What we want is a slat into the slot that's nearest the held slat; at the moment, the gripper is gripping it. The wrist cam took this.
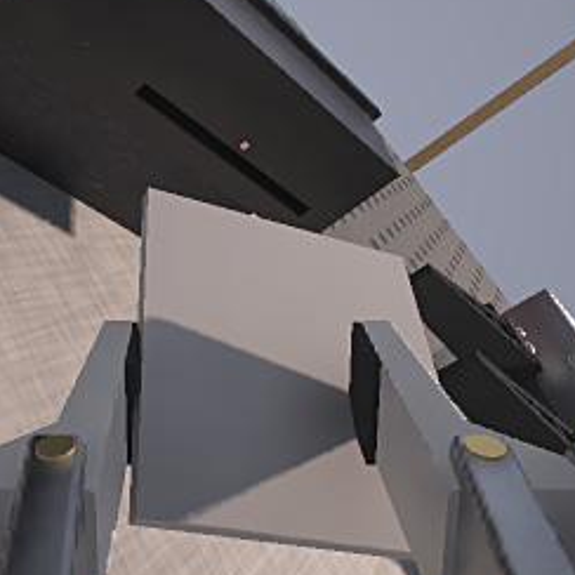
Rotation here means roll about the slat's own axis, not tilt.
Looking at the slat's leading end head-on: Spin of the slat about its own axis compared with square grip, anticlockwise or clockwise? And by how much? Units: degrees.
23.3° anticlockwise

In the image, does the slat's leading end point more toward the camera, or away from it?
away

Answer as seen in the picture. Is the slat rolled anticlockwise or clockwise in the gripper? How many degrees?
23.3° clockwise

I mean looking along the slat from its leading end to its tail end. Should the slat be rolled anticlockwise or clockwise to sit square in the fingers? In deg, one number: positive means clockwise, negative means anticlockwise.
23.3
